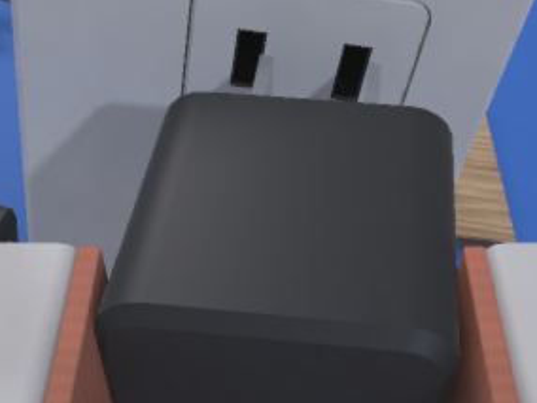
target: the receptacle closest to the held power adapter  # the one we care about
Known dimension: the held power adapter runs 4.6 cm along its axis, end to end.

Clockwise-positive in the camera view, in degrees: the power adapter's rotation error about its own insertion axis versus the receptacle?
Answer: -9°

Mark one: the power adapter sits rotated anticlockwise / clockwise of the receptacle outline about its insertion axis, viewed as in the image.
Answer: anticlockwise

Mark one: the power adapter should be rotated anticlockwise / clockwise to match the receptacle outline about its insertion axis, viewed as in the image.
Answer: clockwise

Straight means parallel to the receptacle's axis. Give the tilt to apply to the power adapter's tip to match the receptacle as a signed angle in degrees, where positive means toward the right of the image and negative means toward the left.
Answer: -7°

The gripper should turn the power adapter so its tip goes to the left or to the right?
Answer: So the tip goes to the left.

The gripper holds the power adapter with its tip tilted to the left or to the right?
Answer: The tip is tilted to the right.

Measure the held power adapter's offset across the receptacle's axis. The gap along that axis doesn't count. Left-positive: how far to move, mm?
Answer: 2 mm

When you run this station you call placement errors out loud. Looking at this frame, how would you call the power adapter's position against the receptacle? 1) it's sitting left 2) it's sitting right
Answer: 2
